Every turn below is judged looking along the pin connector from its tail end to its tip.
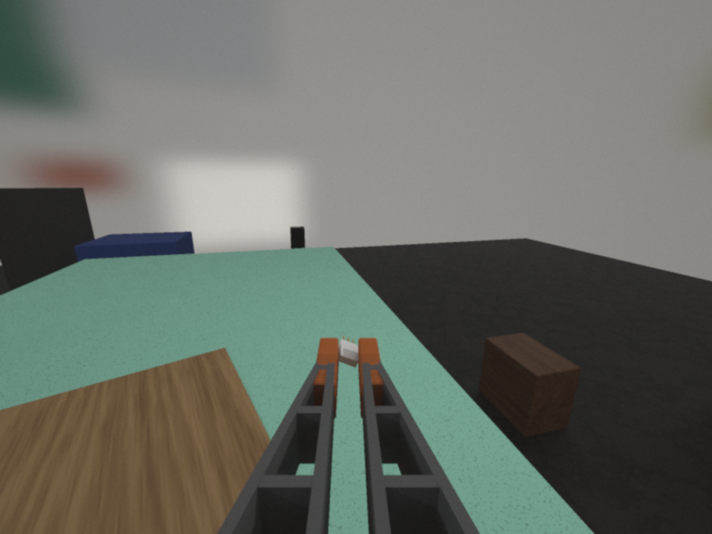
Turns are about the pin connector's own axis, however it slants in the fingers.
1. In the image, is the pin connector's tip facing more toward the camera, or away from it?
away
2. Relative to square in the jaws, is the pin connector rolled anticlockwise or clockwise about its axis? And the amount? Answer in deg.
clockwise, 23 deg
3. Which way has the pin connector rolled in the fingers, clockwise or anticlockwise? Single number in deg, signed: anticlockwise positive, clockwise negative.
-23
